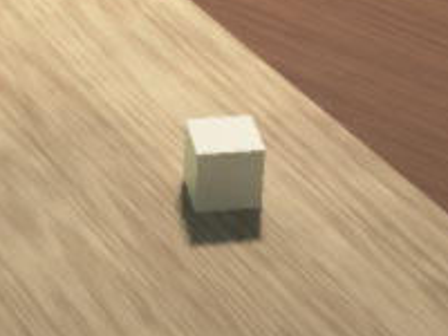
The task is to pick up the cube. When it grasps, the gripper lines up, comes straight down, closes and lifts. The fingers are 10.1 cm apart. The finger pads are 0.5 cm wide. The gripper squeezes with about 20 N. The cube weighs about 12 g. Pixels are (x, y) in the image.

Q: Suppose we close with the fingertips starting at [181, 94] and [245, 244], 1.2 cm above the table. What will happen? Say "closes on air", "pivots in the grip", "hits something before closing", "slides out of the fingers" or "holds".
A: holds
